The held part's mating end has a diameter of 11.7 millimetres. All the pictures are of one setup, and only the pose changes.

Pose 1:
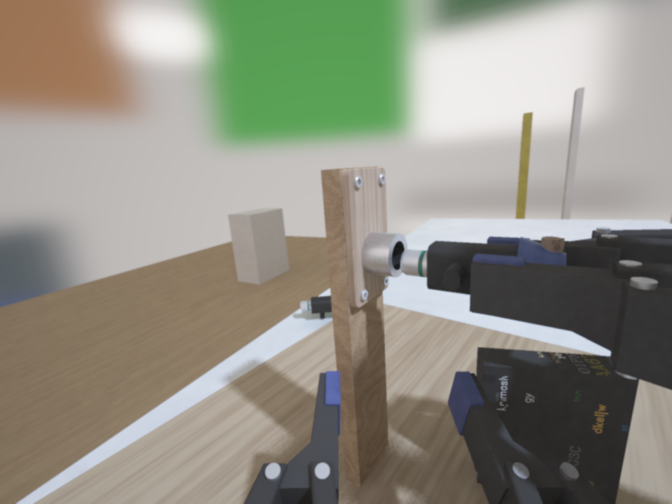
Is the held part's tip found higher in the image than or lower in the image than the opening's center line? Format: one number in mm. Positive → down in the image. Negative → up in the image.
2.5
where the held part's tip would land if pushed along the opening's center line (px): [398, 261]

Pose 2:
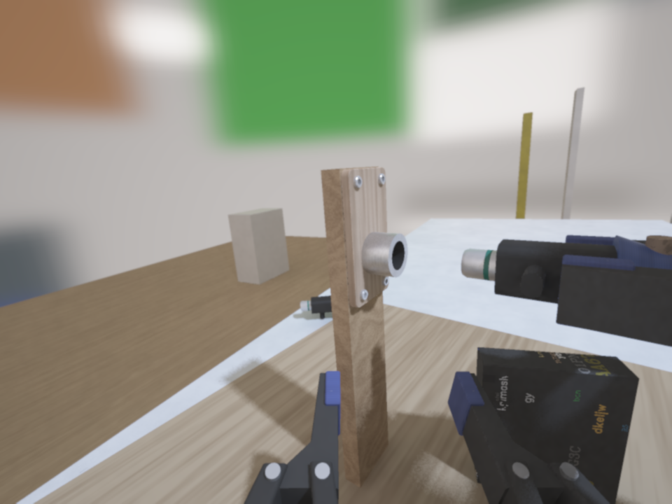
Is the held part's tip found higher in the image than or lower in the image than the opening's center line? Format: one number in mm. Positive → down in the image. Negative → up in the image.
0.0
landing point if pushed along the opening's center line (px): [398, 255]

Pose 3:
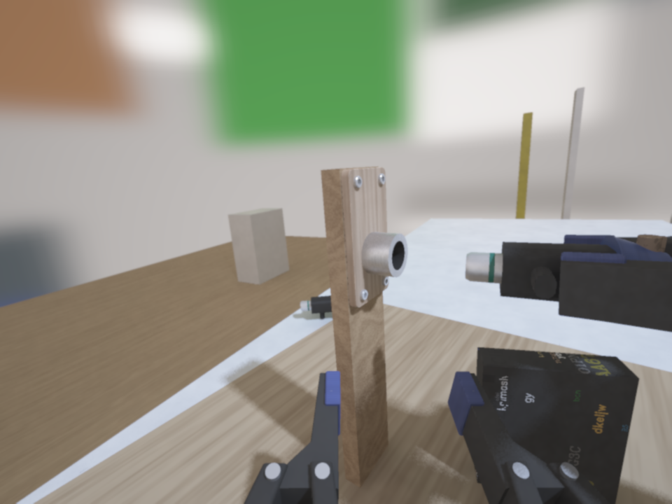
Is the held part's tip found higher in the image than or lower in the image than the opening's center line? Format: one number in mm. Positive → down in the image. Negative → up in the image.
1.4
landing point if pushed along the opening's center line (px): [399, 258]

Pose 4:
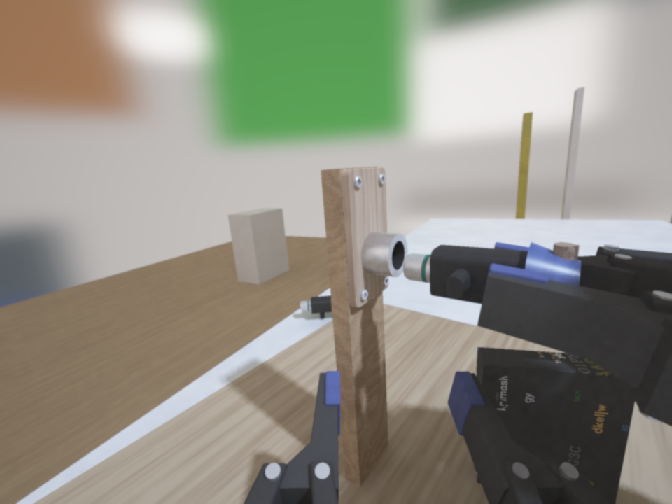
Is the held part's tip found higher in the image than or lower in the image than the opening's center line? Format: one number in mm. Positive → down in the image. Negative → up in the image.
4.2
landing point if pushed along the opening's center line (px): [393, 264]

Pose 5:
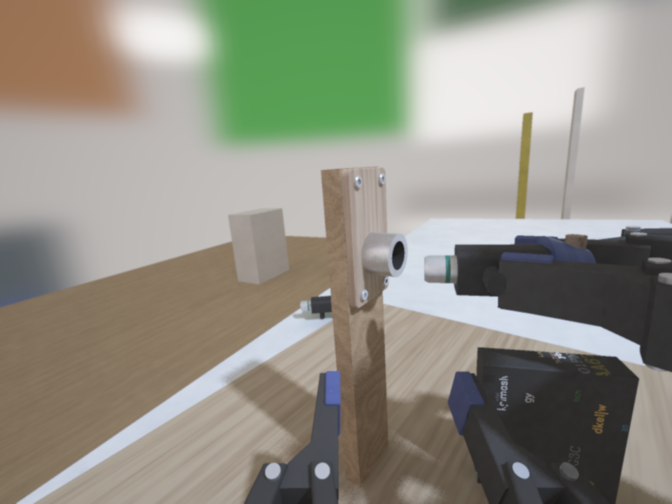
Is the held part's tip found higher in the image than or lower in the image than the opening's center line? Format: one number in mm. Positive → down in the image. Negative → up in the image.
4.5
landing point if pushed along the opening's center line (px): [396, 265]

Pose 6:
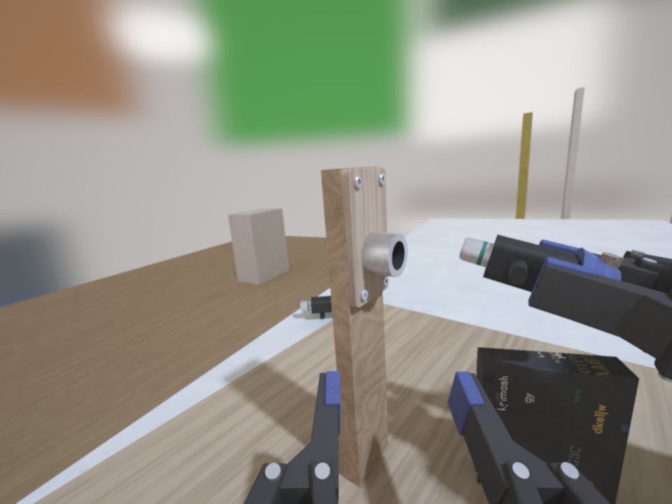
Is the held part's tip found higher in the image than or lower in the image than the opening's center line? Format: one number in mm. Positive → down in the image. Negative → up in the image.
-6.3
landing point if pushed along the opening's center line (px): [421, 244]

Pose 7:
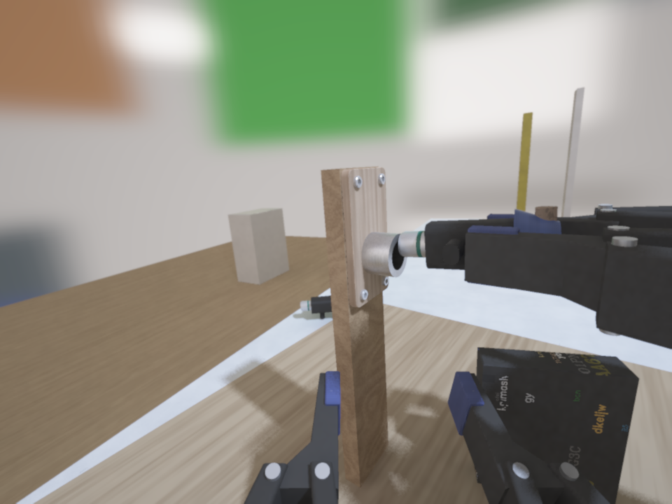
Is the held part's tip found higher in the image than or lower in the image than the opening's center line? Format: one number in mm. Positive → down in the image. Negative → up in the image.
-5.3
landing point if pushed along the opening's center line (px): [400, 244]

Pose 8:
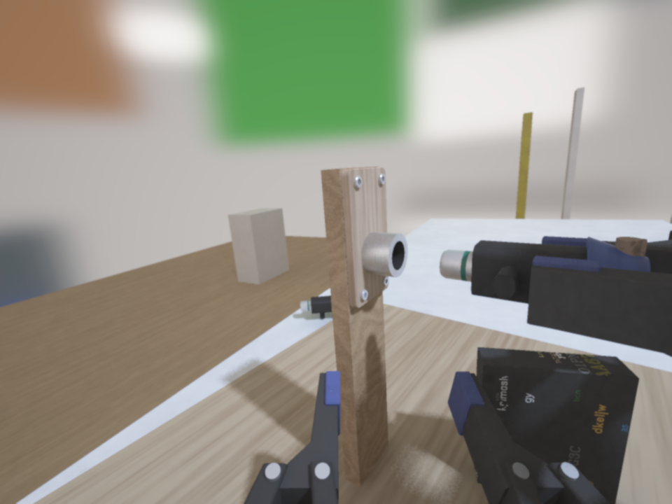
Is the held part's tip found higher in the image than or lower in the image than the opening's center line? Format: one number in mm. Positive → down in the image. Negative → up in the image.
1.2
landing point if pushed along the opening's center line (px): [394, 257]
